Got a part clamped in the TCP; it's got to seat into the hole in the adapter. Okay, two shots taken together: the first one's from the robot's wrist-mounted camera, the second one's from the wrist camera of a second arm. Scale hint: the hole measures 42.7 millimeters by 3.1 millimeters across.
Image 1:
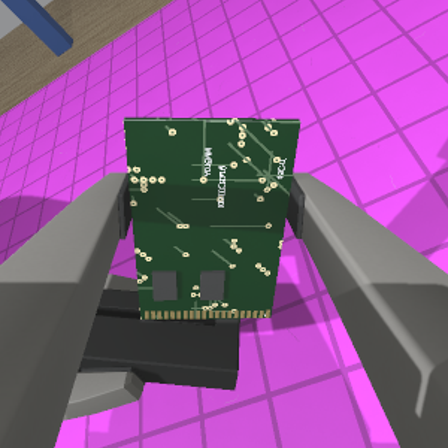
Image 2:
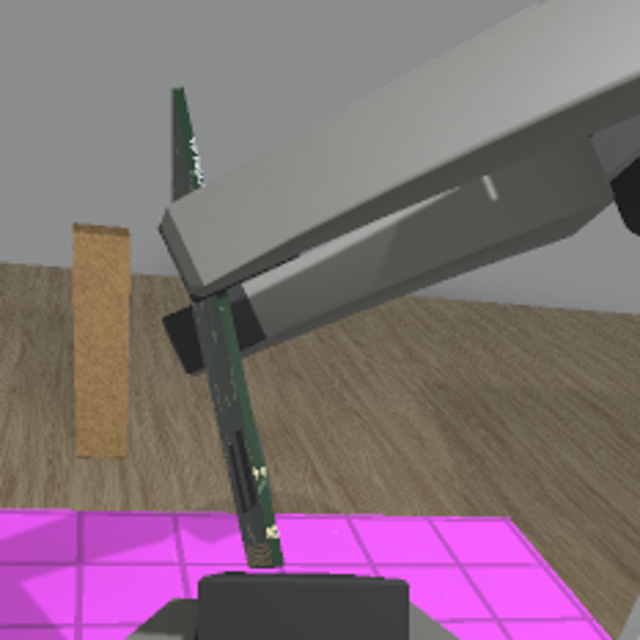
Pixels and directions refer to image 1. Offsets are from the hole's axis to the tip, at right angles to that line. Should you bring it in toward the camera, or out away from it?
Out away from it

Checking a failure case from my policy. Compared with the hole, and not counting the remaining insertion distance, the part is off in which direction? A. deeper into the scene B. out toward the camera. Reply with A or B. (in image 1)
B

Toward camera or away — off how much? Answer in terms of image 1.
2.9 mm toward the camera.

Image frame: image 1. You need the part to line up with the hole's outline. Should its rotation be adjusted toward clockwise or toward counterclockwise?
It should be adjusted toward clockwise.

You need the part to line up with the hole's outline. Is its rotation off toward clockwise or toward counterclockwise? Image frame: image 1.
It's off toward counterclockwise.

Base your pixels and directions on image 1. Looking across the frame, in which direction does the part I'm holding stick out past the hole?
To the right.

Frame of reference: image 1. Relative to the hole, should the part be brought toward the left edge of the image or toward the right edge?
It should be brought toward the left edge.

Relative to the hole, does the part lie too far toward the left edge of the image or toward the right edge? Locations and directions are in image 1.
It lies too far toward the right edge.

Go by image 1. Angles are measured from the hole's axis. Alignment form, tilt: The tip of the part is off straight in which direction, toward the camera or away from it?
The tip is off straight by 13.0° toward the camera.

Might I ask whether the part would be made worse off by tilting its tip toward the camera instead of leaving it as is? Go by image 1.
Yes

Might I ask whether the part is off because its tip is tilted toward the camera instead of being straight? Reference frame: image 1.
Yes
